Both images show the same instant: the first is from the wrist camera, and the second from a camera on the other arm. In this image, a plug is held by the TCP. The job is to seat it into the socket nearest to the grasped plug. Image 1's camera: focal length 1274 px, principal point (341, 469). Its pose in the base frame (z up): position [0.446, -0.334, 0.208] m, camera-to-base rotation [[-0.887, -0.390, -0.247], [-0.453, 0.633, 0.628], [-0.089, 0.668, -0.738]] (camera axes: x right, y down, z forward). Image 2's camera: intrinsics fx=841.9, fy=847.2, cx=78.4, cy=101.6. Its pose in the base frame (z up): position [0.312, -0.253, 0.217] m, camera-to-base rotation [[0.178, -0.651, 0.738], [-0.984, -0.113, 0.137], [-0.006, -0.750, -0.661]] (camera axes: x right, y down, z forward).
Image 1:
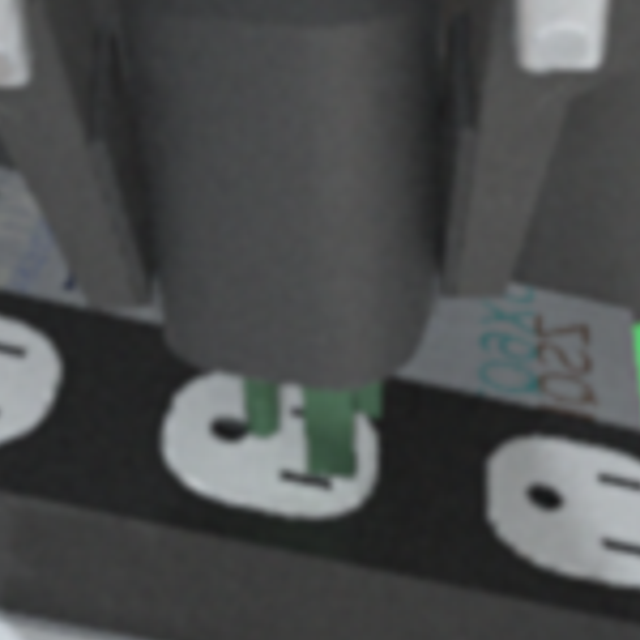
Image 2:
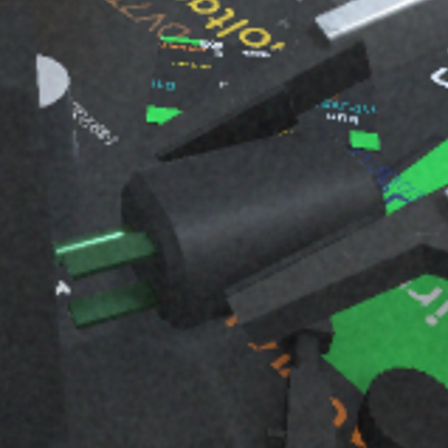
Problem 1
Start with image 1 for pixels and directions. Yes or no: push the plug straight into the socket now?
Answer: No. Tilt the plug's back end 13 degrees to the right, pivoting on its tip. Roll it 10 degrees anticlockwise, as seen from its back end. Shift the plug 0.0043 m to the left. Then guide it straight in.
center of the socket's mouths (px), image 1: (272, 438)
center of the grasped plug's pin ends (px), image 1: (307, 436)
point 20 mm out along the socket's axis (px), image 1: (300, 317)
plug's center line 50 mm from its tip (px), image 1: (287, 71)
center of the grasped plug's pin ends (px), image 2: (61, 274)
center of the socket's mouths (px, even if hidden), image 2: (50, 258)
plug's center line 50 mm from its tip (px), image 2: (290, 211)
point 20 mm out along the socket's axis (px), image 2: (150, 251)
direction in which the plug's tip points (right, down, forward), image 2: [-0.95, 0.21, -0.23]
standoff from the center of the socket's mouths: 0.0019 m
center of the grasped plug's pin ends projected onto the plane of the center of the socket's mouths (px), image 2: (51, 275)
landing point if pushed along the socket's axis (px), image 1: (304, 447)
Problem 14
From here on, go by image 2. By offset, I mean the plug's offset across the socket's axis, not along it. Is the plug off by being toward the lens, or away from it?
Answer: Toward the lens, 2.9 mm.
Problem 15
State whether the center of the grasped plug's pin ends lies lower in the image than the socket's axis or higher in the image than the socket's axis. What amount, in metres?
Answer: lower, 0.0032 m
